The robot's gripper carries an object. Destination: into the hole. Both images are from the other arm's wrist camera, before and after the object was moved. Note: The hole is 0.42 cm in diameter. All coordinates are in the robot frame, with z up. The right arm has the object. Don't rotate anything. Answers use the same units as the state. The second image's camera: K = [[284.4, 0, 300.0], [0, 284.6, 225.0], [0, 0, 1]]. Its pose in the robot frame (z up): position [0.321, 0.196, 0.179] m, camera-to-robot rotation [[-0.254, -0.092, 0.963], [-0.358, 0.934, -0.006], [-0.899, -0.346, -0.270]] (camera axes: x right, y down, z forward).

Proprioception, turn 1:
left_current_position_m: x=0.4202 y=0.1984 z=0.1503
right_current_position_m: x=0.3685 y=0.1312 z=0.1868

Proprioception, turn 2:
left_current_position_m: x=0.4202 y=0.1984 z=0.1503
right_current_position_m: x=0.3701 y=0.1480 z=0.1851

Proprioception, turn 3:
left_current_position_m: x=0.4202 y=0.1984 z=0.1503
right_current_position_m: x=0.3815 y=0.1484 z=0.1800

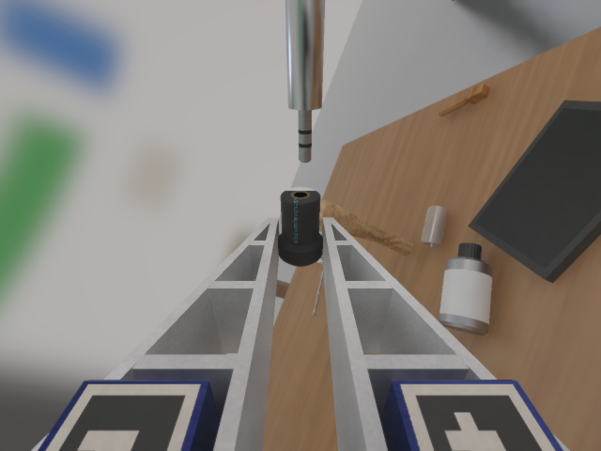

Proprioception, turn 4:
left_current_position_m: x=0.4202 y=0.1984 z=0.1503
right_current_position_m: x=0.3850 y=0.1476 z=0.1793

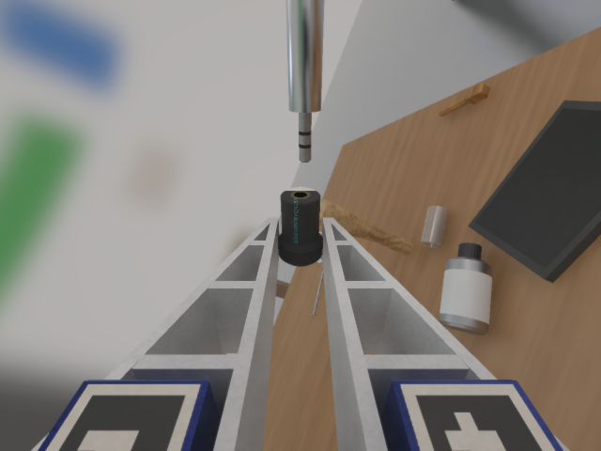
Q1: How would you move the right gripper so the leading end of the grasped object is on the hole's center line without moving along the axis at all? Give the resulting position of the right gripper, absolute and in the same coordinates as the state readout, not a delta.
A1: x=0.3863 y=0.1475 z=0.1804
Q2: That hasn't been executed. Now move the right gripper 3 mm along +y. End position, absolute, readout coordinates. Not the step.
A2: x=0.3850 y=0.1506 z=0.1793
